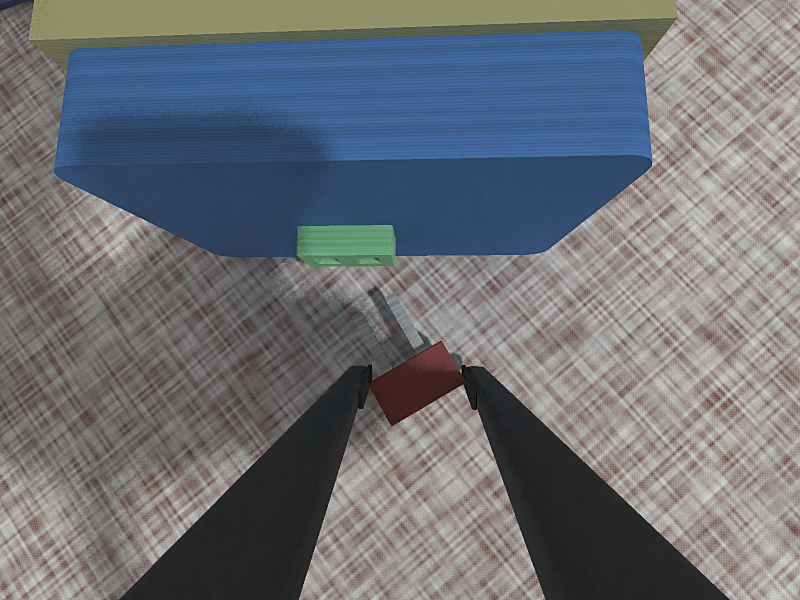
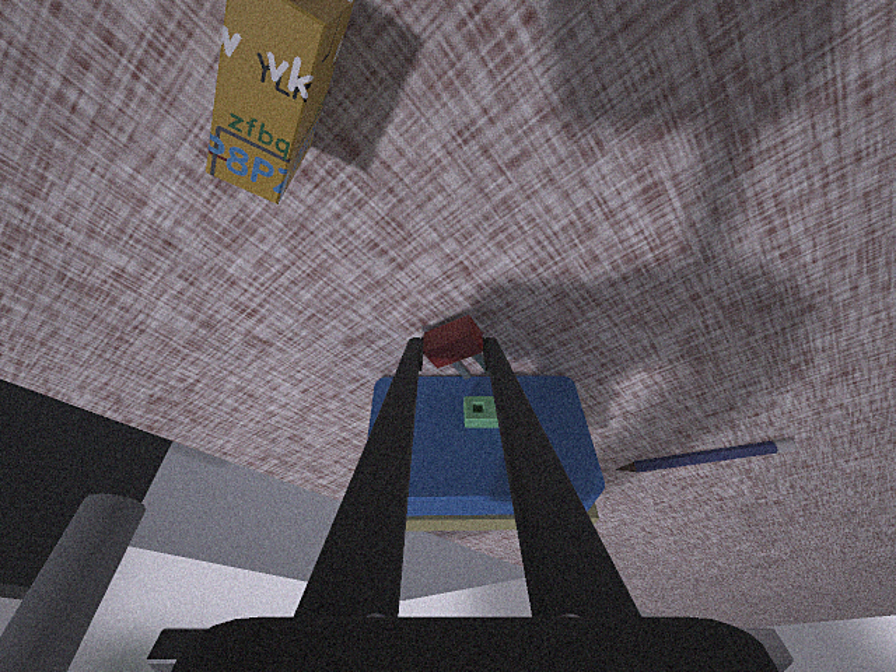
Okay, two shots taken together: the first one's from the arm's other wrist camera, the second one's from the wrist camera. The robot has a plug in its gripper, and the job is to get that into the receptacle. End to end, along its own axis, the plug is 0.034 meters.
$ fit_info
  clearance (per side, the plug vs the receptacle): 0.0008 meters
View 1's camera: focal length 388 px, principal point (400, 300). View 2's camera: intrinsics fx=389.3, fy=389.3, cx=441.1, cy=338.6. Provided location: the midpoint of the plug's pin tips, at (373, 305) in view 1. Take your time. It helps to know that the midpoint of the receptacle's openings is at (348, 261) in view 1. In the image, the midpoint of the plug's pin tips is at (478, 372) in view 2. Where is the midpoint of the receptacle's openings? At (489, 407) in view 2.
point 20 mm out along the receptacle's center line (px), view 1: (346, 331)
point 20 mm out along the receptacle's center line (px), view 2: (493, 383)
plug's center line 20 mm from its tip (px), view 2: (460, 350)
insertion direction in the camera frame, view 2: [0.00, 0.68, 0.73]
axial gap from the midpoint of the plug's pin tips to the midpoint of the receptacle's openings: 11.0 mm
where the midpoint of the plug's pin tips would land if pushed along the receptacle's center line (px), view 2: (476, 385)
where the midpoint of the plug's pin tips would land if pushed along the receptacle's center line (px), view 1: (373, 271)
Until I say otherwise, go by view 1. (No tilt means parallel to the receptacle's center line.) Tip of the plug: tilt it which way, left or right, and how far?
29.8° to the right
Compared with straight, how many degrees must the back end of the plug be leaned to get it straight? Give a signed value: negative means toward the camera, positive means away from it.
+5.1°
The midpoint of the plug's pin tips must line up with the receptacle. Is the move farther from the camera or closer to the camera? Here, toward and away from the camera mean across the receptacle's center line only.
closer
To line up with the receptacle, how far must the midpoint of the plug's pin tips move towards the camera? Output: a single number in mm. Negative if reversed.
13.1
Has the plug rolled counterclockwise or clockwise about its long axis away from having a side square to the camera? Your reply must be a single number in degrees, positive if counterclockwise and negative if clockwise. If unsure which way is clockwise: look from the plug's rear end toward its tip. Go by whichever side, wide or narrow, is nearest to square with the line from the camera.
1.5
